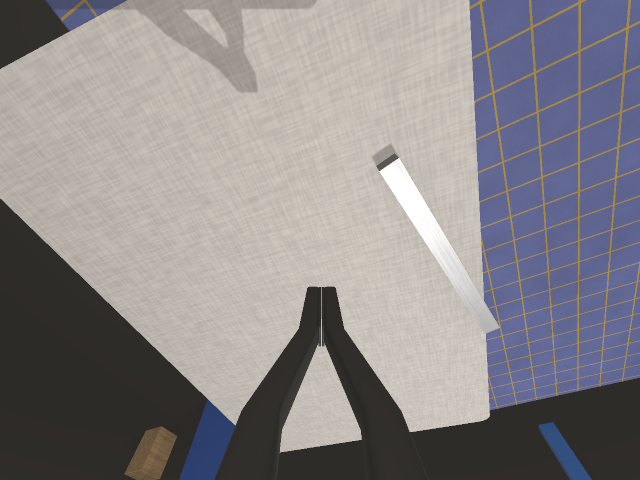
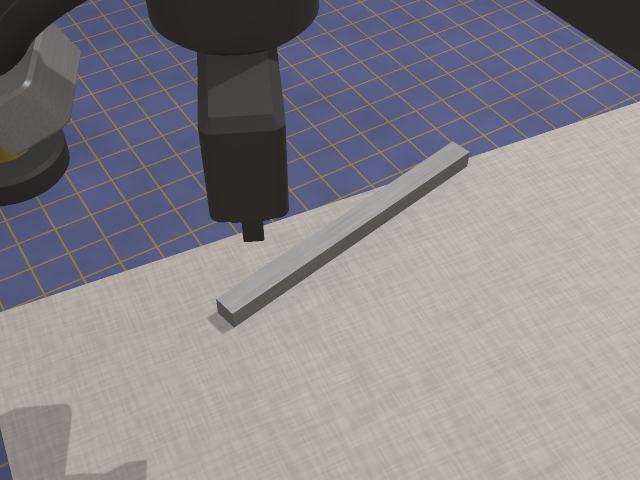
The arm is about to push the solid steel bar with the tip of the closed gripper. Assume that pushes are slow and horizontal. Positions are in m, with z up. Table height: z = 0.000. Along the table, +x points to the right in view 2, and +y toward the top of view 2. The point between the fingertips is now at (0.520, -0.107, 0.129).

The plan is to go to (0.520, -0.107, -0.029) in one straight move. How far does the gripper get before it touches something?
About 0.130 m
